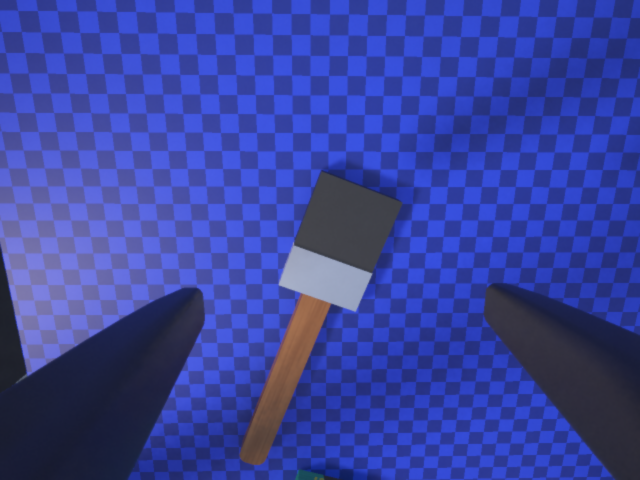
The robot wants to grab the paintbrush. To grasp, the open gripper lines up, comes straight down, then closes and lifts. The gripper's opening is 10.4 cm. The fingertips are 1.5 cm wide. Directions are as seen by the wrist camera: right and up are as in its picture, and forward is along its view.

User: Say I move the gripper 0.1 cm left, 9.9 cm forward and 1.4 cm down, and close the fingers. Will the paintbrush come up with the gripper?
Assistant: Yes

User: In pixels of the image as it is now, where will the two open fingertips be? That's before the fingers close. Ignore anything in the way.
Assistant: (249, 302) and (417, 299)

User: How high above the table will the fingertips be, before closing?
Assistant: 0.6 cm
